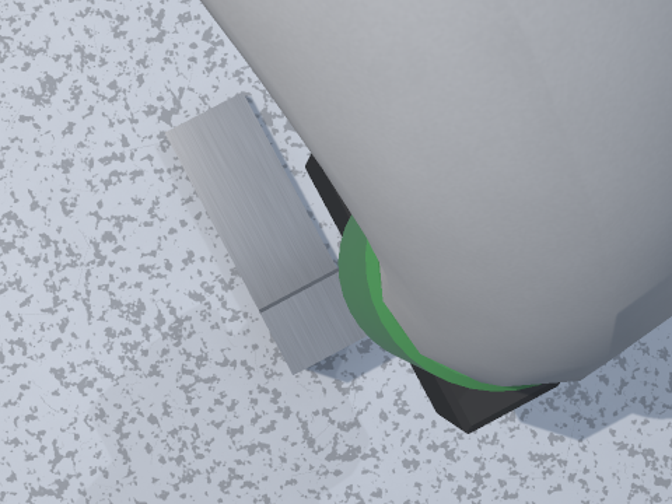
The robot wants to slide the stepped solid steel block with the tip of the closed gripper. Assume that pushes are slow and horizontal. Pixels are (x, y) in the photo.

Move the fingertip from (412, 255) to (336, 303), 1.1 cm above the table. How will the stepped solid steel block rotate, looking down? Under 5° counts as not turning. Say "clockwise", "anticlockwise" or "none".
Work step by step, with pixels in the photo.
In the photo, it goes mostly left.
The center of mass is at (292, 276).
The push's line passes below the center of mass.
Pushing left, below the center of mass, turns it clockwise.
Answer: clockwise
